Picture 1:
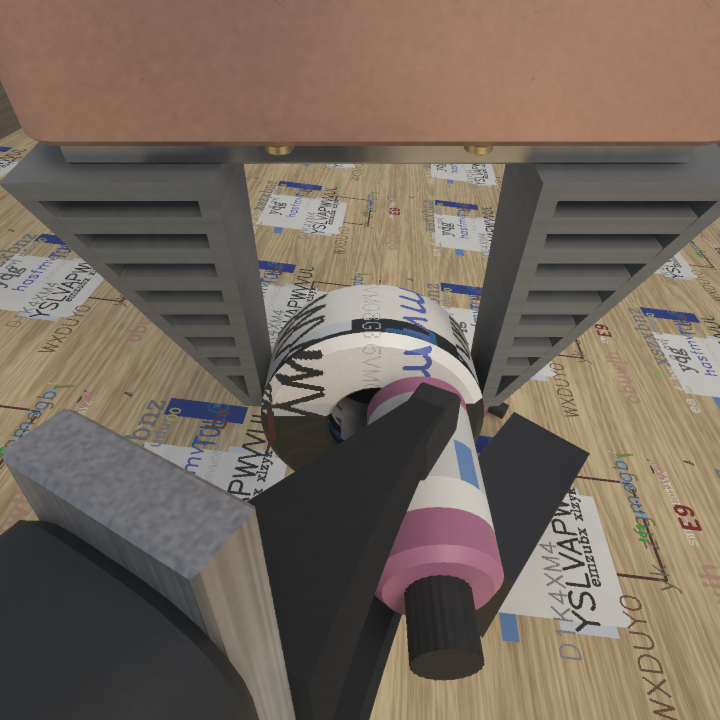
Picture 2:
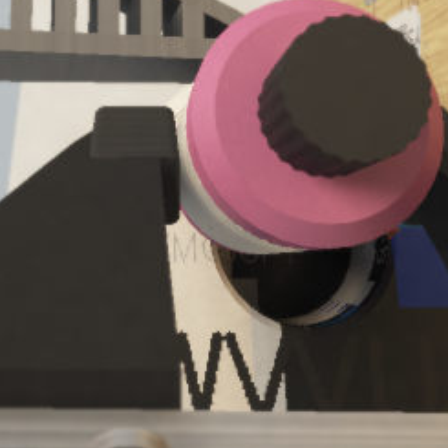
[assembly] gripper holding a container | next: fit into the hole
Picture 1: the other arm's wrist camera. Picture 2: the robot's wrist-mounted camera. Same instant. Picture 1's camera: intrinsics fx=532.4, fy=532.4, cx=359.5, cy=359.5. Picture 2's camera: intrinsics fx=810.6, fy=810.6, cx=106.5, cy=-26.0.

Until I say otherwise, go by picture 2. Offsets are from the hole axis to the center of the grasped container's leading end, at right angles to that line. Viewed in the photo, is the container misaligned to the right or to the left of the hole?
Left
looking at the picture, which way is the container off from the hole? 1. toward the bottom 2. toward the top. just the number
2
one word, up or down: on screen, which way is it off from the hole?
up
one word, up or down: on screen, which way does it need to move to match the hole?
down
